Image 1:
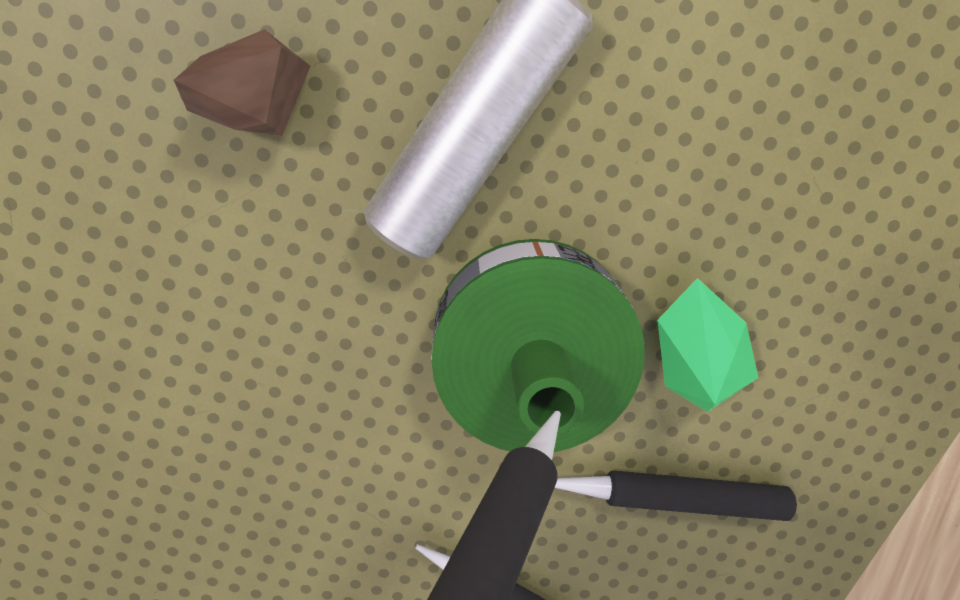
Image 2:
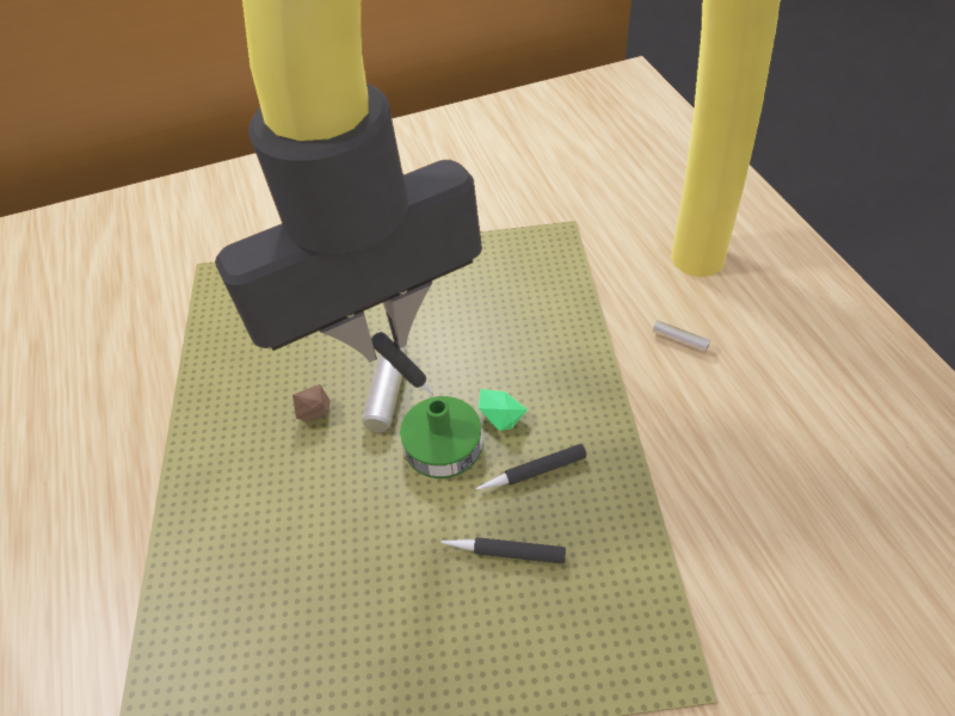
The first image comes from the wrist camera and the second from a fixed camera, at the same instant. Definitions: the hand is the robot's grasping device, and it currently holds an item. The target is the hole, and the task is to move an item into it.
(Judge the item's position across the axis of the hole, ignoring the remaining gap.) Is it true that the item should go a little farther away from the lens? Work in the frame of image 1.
Yes

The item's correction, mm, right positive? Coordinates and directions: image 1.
-1.1 mm

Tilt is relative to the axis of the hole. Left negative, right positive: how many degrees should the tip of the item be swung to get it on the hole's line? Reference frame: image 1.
-20°

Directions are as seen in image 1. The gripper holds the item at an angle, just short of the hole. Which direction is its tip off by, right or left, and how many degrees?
Right, 20 degrees

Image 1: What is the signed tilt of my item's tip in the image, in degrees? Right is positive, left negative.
20°
